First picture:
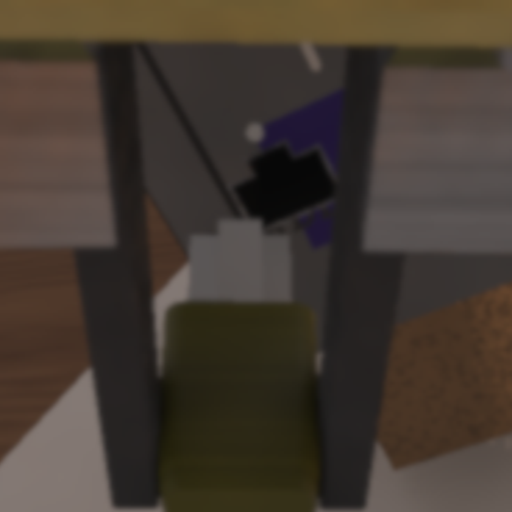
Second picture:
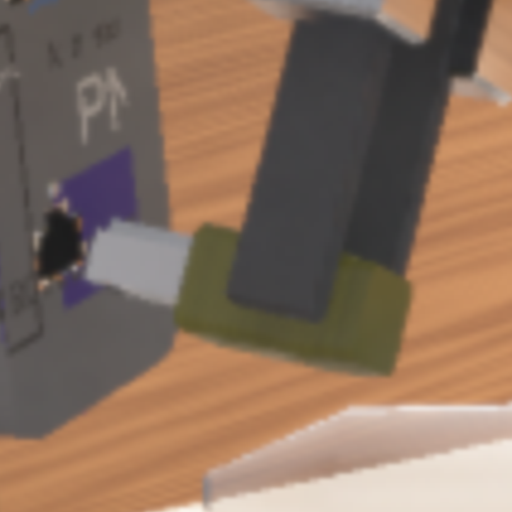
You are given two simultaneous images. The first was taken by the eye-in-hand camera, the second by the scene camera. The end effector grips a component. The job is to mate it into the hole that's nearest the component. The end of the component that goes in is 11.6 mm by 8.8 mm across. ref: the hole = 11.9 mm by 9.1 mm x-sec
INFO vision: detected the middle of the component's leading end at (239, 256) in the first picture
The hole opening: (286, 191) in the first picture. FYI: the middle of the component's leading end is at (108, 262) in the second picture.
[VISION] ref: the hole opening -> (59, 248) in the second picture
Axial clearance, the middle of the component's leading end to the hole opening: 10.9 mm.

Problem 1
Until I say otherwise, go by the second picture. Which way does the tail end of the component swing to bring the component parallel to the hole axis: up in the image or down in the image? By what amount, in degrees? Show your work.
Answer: Tip at (108, 262)
30 mm back along its center line: (309, 305)
If it were straight, that would be at (308, 275)
The difference has a component of 29.9 px down in the image
At about 7.75 px/mm, that's 29.9 / 7.75 = 3.9 mm
Its tail end leans asin(3.9 / 30) = 7° that way, so its tip points up in the image
Final answer: up, 7°
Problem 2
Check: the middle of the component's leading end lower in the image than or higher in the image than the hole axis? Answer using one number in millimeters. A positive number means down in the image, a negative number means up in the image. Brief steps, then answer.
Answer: Tip at (108, 262), hole at (59, 248)
Gap along the axis ≈ 10.9 mm
Pushed straight in, it lands at (38, 257)
Its miss has a component of 10.3 px down in the image
Scale that way ≈ 7.4 px/mm
Offset = 10.3 / 7.4 = 1.4 mm
Final answer: +1.4
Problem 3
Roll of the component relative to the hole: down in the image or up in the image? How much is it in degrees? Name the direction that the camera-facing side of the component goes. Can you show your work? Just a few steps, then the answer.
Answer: Across its tip, its midline runs from (100, 294) to (116, 230)
Matched to the hole, that would run from (108, 293) to (109, 231)
So it's rolled about 28° up in the image
Final answer: up, 28°
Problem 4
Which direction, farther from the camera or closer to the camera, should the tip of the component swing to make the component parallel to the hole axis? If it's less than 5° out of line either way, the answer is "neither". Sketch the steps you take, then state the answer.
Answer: If it were straight, the component would be seen about 60° from end-on
It's seen about 63° from end-on
Its tail end leans 63 - 60 = 3° farther from the camera, so its tip points closer to the camera
Final answer: neither
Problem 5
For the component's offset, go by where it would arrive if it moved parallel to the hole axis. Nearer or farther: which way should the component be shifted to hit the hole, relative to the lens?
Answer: Farther
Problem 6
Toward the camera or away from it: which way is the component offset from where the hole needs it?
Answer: Toward
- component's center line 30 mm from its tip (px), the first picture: (239, 448)
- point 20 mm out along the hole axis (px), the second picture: (187, 257)
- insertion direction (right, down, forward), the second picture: [-0.84, 0.00, 0.54]
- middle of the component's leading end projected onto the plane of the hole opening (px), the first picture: (245, 205)
